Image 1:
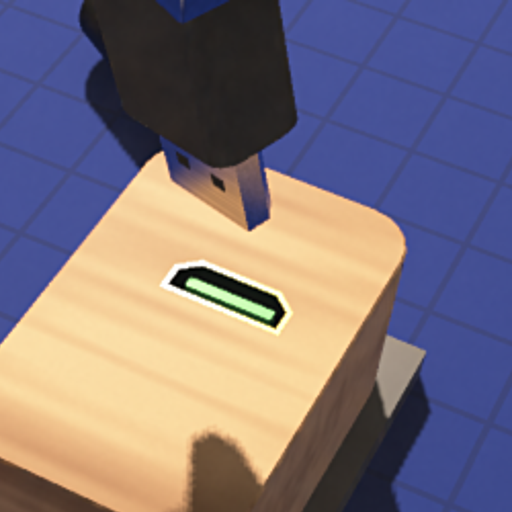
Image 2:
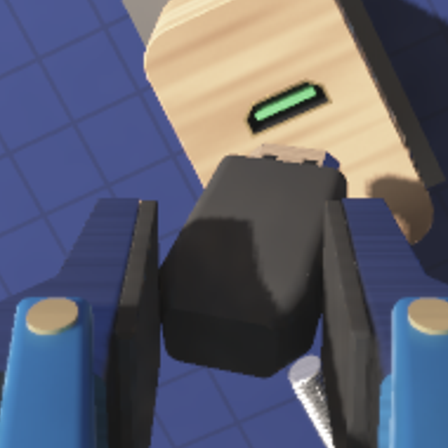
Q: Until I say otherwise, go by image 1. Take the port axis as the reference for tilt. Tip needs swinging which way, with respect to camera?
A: Away from the camera.

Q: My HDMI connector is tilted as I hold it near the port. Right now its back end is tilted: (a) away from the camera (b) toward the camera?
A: a

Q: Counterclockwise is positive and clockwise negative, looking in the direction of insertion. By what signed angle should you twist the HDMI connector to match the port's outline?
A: +25.7°

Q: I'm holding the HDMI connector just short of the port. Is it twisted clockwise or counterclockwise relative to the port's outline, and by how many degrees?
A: Clockwise, 25.7 degrees.

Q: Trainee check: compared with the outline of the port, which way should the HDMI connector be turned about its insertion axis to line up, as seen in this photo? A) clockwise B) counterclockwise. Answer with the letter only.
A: B

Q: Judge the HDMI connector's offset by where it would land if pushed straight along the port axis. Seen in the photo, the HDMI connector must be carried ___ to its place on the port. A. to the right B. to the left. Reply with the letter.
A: A

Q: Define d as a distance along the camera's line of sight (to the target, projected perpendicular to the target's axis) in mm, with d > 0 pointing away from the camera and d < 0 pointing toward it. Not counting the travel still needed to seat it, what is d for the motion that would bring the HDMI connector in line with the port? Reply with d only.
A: 2

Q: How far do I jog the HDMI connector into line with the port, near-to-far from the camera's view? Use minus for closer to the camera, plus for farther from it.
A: +2 mm

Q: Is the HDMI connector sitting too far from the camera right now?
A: No

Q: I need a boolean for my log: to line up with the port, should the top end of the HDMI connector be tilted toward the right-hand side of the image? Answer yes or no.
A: yes
